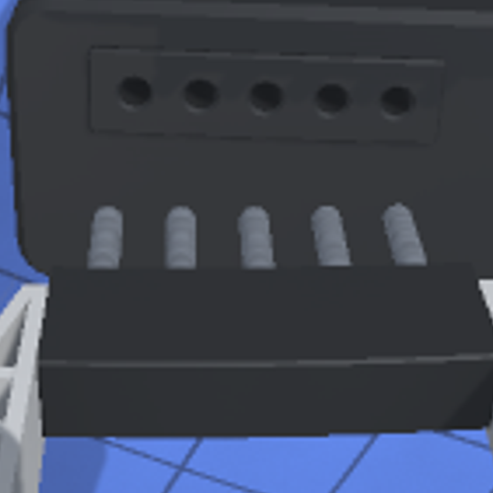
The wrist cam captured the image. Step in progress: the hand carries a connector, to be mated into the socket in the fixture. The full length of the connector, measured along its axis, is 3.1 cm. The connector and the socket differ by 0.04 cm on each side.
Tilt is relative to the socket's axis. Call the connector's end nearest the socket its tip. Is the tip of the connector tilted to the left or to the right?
The tip is tilted to the left.
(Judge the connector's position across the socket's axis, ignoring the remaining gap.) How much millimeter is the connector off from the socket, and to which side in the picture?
1 mm to the left
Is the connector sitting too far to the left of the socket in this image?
Yes
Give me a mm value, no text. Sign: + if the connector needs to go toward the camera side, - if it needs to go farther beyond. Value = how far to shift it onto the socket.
6
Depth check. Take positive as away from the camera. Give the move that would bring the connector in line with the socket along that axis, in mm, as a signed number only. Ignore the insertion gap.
-6
